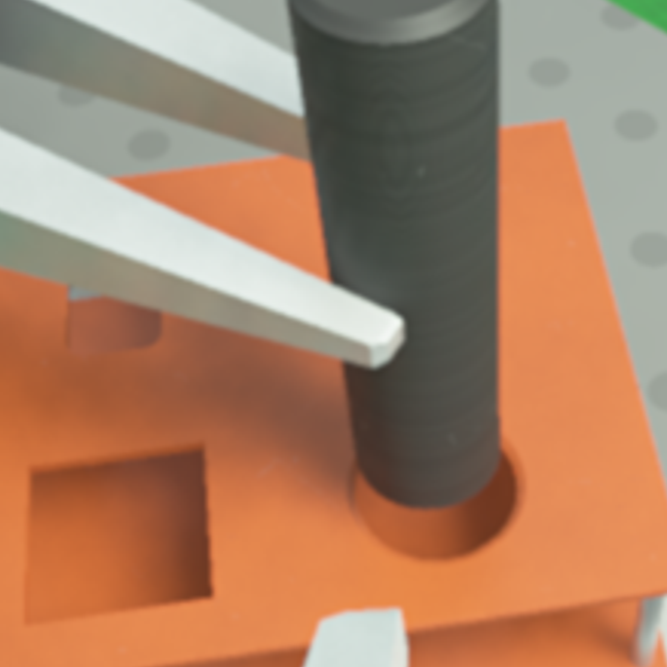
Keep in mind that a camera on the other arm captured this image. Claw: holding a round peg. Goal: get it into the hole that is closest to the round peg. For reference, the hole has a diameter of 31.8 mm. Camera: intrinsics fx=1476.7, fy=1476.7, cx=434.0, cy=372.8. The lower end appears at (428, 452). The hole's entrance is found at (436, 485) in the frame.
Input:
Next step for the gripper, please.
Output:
It's lined up and straight, so guide it straight in.
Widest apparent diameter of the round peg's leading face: 124 px
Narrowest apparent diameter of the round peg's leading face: 104 px
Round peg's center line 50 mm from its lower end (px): (415, 284)
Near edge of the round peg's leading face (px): (432, 506)
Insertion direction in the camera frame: [0.04, 0.58, 0.81]
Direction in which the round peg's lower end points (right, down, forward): [0.04, 0.58, 0.81]
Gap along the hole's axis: 0.011 m
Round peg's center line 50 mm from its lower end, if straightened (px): (415, 284)
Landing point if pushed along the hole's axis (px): (430, 482)
